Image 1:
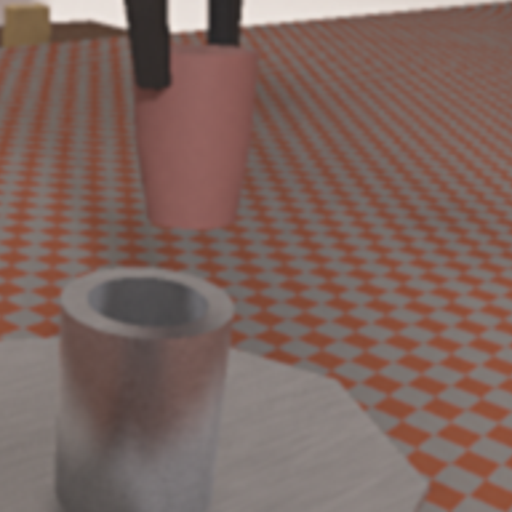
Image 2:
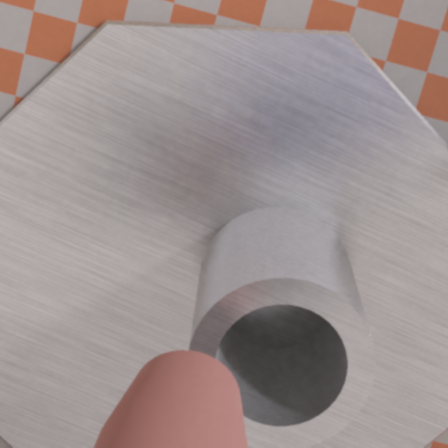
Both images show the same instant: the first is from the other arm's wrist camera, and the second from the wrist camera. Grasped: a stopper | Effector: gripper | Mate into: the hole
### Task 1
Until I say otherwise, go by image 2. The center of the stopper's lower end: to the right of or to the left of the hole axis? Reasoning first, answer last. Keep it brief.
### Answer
Leading end at (186, 397), hole at (281, 366)
Gap along the axis ≈ 12.7 mm
Pushed straight in, it lands at (190, 363)
Its miss has a component of 90.8 px to the left
Scale that way ≈ 5.6 px/mm
Offset = 90.8 / 5.6 = 16.2 mm
Final answer: left

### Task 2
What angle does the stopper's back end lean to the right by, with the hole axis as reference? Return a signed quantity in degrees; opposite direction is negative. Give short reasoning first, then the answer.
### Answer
Leading end at (186, 397)
10 mm back along its center line: (178, 433)
If it were straight, that would be at (182, 427)
The difference has a component of 3.8 px to the left
At about 6.4 px/mm, that's 3.8 / 6.4 = 0.6 mm
Its back end leans asin(0.6 / 10) = 3° that way, so its leading end points to the right
Final answer: -3

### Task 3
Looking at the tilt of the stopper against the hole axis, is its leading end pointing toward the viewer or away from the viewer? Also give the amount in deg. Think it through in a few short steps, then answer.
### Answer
If it were straight, the stopper would be seen about 28° from end-on
It's seen about 34° from end-on
Its back end leans 34 - 28 = 6° away from the viewer, so its leading end points toward the viewer
Final answer: toward, 6 deg
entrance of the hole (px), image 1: (148, 300)
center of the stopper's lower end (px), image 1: (191, 218)
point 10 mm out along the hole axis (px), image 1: (151, 253)
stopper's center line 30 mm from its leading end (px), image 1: (194, 67)
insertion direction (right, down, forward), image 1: [-0.11, 0.91, 0.41]
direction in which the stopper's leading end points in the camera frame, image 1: [-0.04, 0.95, 0.32]
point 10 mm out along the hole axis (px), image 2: (283, 392)
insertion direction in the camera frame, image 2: [-0.03, -0.25, 0.97]
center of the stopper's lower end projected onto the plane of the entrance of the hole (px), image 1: (186, 275)
